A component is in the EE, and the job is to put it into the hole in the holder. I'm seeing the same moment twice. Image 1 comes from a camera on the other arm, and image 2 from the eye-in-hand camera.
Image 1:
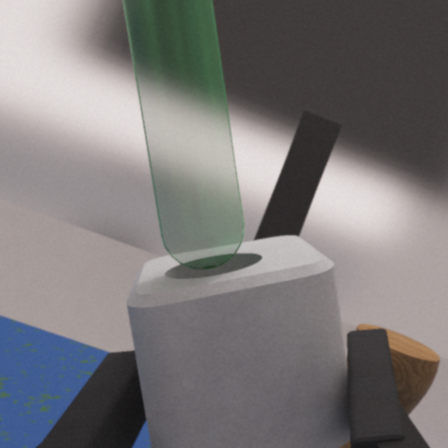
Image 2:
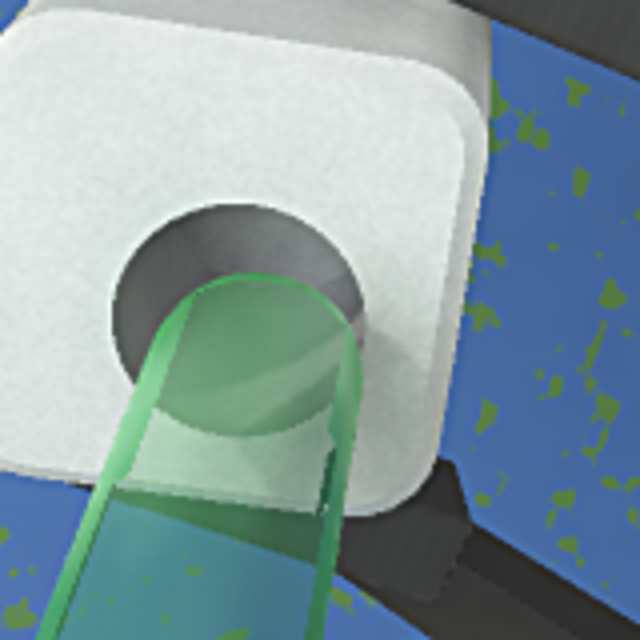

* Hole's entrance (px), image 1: [214, 264]
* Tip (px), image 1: [209, 267]
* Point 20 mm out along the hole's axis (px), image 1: [201, 180]
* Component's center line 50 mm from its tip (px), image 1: [175, 44]
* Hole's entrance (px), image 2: [239, 322]
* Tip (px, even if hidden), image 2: [265, 339]
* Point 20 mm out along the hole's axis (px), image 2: [210, 416]
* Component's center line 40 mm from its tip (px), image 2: [207, 554]
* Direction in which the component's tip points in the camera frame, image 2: [-0.08, -0.26, 0.96]
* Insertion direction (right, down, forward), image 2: [-0.08, -0.26, 0.96]
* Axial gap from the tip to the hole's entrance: 0.1 mm
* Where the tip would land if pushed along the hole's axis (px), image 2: [265, 339]
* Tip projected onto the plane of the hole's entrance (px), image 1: [209, 268]
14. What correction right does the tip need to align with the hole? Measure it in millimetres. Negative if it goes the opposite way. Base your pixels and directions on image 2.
-2.6
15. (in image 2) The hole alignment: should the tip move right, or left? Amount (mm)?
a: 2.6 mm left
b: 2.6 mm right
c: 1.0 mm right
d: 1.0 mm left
a
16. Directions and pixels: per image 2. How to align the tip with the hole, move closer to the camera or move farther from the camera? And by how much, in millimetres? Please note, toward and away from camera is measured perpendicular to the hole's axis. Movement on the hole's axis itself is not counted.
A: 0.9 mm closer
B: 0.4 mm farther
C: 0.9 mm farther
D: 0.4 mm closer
A
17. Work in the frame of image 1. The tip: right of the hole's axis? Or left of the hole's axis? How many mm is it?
Left, 1.2 mm
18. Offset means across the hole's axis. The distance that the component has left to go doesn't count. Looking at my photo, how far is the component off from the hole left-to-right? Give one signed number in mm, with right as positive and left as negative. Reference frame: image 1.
-1.2 mm
